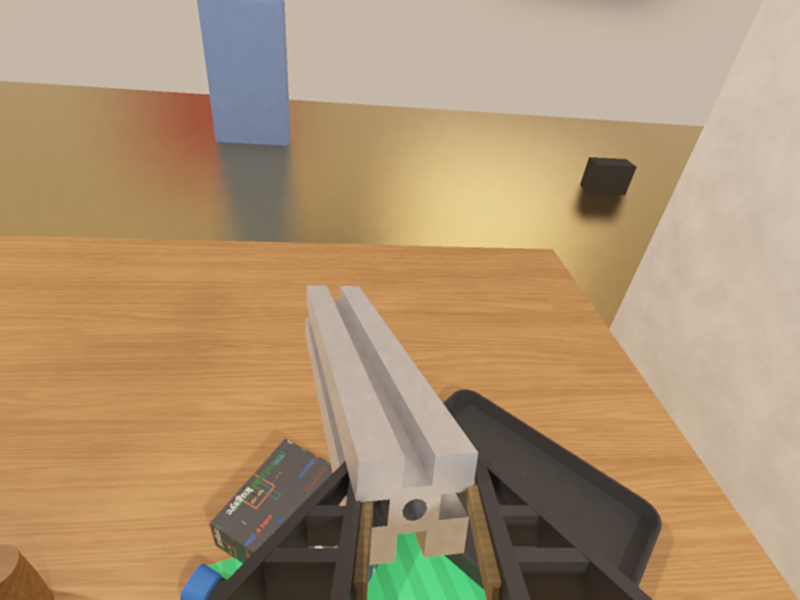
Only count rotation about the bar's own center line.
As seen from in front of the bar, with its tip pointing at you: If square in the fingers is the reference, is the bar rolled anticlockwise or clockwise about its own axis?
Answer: anticlockwise

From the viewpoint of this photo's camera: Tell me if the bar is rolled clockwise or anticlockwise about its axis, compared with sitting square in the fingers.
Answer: clockwise

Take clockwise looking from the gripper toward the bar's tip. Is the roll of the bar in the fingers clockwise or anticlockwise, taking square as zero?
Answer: clockwise

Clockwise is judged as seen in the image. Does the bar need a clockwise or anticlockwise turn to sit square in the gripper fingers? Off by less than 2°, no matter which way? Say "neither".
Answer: anticlockwise
